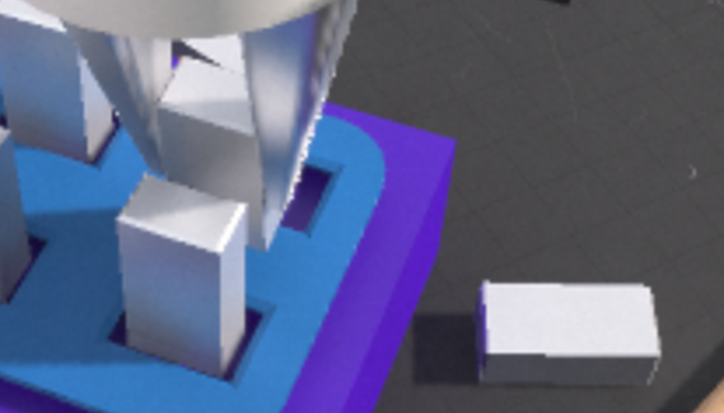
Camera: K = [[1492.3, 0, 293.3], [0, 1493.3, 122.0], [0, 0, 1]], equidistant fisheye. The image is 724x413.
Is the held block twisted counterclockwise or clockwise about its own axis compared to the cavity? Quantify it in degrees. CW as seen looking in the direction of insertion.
0°
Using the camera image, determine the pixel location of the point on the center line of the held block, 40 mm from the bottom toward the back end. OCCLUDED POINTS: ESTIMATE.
(220, 98)
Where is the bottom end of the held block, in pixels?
(230, 215)
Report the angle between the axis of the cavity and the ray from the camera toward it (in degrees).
41°
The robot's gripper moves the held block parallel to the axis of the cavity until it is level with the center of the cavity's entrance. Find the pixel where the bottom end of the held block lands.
(230, 241)
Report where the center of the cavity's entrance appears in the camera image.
(261, 180)
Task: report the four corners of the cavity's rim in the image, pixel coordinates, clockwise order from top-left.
(220, 134), (334, 168), (304, 230), (187, 193)
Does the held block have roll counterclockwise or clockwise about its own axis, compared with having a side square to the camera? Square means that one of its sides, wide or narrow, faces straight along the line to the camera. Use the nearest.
Clockwise
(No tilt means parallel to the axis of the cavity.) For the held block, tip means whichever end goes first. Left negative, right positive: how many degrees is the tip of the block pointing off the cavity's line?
3°
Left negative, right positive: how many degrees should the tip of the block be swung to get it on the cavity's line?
-3°
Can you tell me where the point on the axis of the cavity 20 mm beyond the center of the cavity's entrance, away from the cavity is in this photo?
(262, 116)
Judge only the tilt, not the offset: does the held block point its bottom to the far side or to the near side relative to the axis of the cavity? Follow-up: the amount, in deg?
Far side, 8°
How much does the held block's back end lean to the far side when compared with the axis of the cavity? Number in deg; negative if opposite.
-8
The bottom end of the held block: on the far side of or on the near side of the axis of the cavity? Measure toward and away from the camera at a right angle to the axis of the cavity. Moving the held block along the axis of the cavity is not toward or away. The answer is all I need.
Near side
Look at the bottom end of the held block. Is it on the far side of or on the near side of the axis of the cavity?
Near side
